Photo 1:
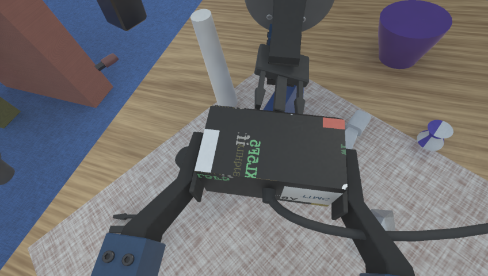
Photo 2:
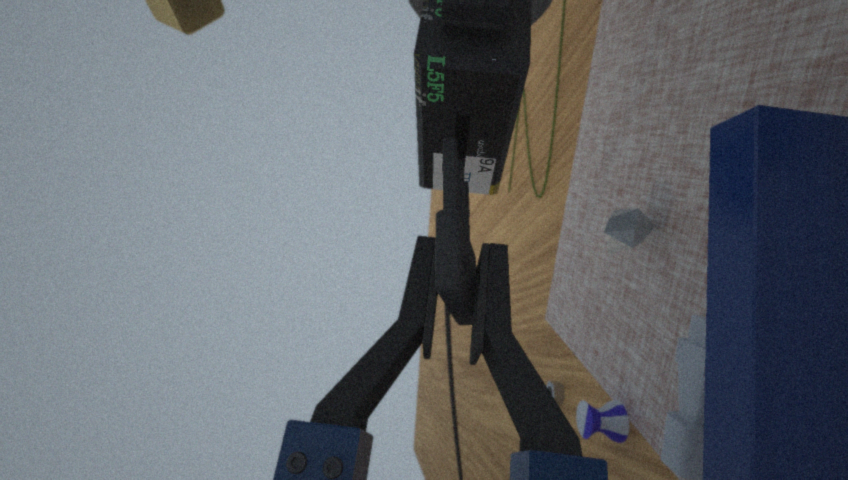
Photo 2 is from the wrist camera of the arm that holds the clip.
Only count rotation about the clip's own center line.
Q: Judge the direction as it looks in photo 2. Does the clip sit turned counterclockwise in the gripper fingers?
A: Yes

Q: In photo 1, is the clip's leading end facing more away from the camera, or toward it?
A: Toward

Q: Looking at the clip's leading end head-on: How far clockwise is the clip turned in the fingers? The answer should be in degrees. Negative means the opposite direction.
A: 13
